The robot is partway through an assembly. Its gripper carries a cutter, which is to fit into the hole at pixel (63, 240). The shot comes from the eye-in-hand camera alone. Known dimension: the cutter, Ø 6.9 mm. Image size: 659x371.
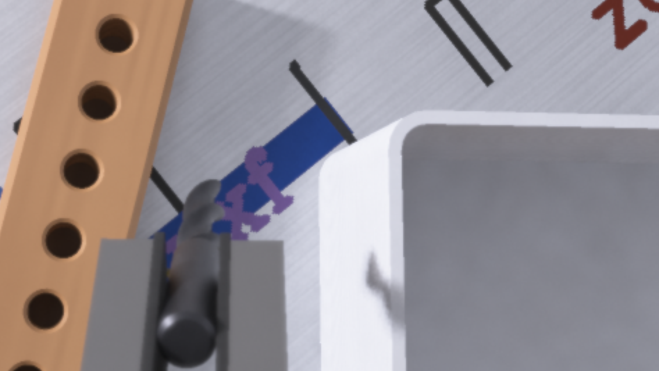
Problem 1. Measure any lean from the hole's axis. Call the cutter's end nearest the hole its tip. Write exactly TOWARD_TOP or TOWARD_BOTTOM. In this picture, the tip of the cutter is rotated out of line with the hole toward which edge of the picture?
TOWARD_TOP
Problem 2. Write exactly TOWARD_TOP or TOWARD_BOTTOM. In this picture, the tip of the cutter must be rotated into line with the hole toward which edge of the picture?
TOWARD_BOTTOM
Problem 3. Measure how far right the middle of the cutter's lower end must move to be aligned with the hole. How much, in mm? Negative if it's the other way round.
-24
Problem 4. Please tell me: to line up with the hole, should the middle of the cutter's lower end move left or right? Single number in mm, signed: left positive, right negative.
24
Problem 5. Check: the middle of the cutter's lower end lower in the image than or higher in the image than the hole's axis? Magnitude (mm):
Higher, 6 mm
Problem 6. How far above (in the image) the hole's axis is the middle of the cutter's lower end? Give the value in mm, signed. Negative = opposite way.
6
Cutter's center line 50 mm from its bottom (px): (194, 282)
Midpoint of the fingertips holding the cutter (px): (193, 287)
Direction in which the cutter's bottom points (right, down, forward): [0.02, -0.21, 0.98]
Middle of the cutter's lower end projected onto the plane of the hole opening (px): (182, 211)
